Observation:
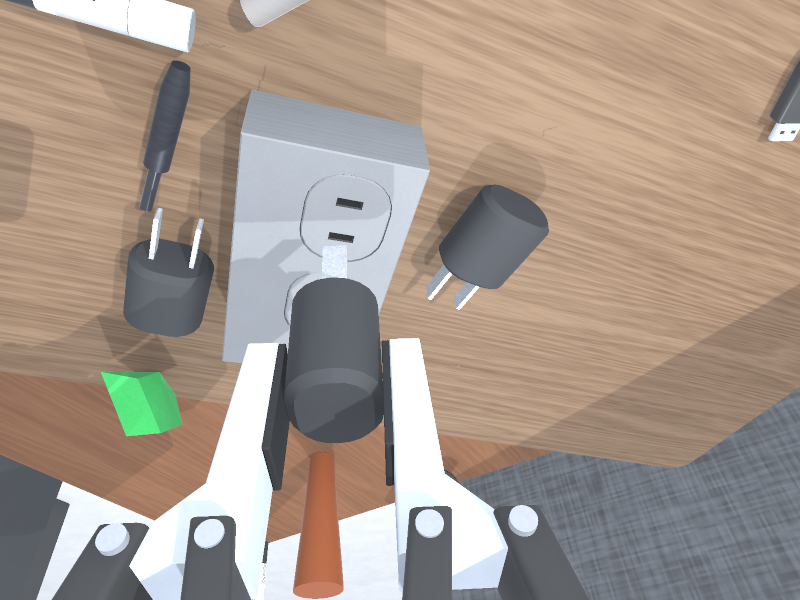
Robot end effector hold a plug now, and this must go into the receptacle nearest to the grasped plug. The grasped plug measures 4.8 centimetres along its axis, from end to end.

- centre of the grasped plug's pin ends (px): (336, 264)
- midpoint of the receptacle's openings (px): (345, 221)
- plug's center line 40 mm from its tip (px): (335, 384)
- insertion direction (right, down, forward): [-0.07, -0.71, 0.70]
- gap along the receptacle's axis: 18.4 mm
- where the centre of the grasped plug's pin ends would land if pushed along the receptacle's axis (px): (337, 223)
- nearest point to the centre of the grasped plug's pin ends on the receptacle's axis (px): (345, 262)
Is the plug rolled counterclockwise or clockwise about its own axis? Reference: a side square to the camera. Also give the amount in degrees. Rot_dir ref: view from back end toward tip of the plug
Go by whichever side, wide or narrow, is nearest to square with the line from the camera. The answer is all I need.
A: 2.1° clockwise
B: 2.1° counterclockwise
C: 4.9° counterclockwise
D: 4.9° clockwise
C
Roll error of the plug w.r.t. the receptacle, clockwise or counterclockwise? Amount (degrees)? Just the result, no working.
counterclockwise, 15.3°
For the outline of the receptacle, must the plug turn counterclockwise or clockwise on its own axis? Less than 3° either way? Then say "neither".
clockwise
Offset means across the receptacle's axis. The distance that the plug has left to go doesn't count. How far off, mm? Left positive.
2.3 mm
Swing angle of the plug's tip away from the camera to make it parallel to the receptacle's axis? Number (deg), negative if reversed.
0.0
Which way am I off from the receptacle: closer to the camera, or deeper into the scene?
Deeper into the scene.
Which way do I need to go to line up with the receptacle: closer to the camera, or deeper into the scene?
Closer to the camera.
